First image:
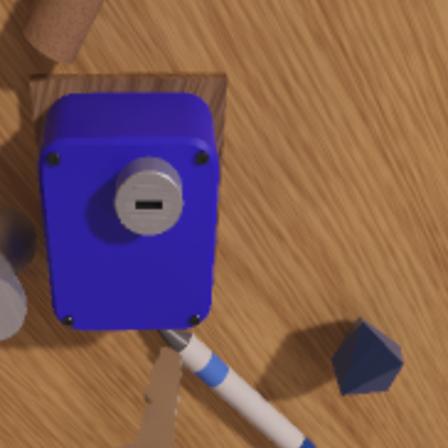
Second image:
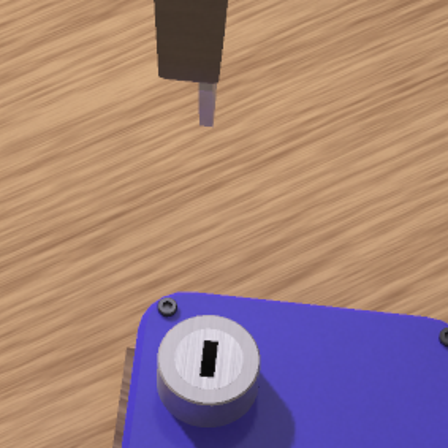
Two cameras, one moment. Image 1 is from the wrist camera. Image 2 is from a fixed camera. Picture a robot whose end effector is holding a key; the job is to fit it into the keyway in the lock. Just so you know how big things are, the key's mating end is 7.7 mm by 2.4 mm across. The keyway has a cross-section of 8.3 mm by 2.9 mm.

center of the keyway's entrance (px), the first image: (148, 204)
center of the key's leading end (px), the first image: (165, 351)
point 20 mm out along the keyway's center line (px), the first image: (149, 239)
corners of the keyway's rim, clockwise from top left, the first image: (134, 200), (162, 200), (162, 209), (135, 209)
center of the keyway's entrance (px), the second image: (209, 358)
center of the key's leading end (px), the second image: (206, 120)
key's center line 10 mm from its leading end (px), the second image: (207, 90)
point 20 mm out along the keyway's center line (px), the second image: (212, 308)
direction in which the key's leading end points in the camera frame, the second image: [0.00, 0.35, 0.94]
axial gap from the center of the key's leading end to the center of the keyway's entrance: 76.7 mm
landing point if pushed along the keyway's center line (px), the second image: (195, 341)
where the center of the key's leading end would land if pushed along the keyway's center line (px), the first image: (160, 195)
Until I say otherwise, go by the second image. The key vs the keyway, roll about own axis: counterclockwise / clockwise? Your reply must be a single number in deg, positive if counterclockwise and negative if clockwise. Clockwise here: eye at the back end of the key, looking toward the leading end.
0
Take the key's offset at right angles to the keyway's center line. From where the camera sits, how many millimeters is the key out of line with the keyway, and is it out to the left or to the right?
2.9 mm, to the left
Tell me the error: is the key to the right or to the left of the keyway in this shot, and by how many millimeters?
To the left, 2.9 millimeters
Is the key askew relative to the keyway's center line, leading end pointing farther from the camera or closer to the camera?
farther
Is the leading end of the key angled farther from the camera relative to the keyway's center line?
yes
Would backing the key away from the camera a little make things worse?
Yes
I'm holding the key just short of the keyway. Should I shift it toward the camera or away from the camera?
I should shift it toward the camera.
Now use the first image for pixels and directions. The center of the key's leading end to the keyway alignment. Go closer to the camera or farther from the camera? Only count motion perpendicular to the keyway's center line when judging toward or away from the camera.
farther
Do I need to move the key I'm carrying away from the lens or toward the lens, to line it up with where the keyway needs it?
I need to move it away from the lens.
